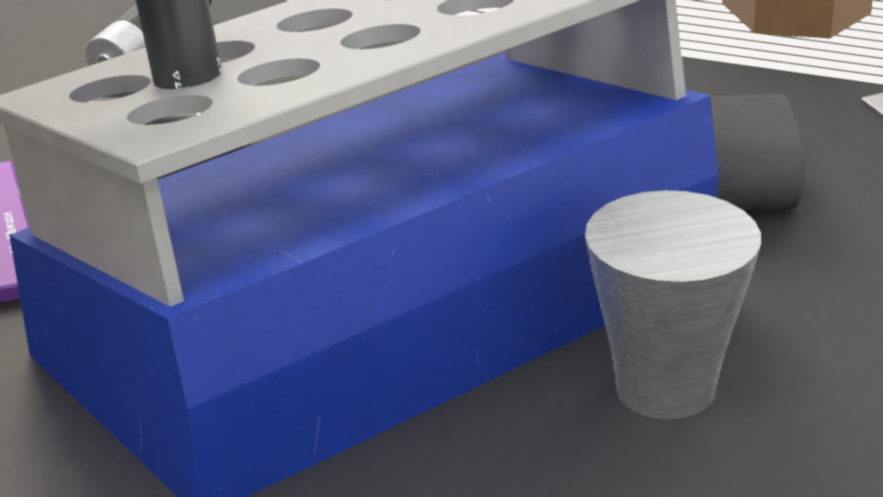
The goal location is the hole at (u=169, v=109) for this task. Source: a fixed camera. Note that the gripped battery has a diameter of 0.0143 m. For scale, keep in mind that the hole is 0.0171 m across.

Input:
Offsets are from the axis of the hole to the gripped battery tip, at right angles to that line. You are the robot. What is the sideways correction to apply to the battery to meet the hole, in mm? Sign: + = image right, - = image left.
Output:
-4.8 mm
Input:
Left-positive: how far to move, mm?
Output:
4.8 mm
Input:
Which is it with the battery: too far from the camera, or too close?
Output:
Too far from the camera, 18.3 mm.
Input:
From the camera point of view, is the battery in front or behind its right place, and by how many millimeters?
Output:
Behind, 18.3 mm
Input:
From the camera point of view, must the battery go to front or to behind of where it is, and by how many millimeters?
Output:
To front, 18.3 mm
